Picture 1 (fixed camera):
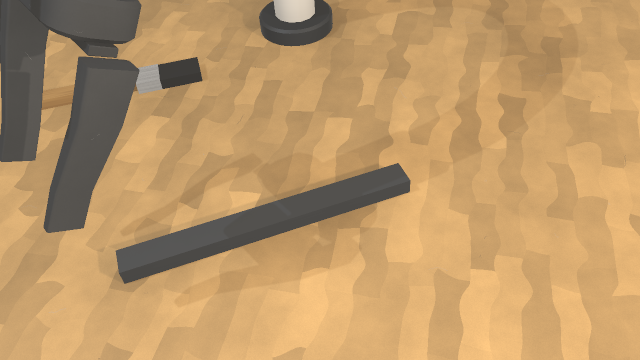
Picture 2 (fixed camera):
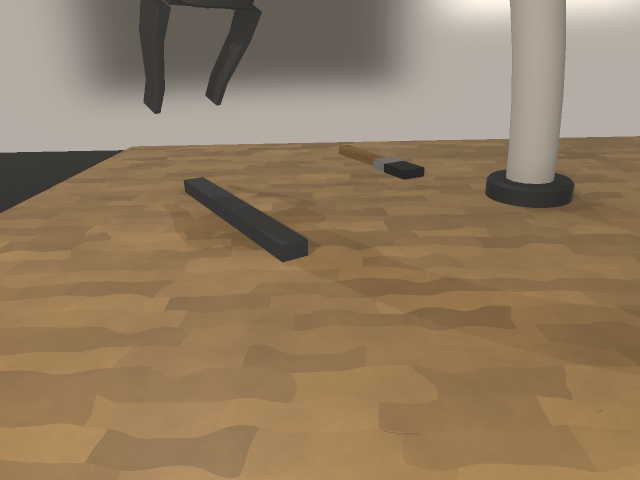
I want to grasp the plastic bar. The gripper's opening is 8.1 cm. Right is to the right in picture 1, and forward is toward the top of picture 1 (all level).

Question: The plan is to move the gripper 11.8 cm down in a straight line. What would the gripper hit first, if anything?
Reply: The table
